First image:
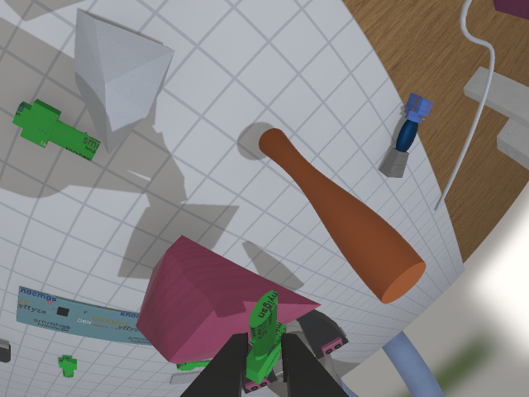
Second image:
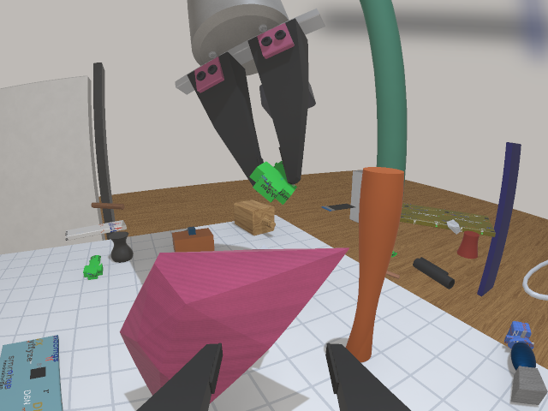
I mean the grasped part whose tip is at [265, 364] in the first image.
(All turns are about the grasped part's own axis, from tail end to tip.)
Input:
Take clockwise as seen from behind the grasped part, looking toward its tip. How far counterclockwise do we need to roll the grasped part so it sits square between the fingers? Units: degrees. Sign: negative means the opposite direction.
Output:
29

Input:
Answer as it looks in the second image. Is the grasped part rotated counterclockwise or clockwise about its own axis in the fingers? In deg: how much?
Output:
counterclockwise, 29°

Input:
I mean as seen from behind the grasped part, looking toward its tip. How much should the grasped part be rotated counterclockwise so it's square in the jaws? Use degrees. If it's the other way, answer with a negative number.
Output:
29
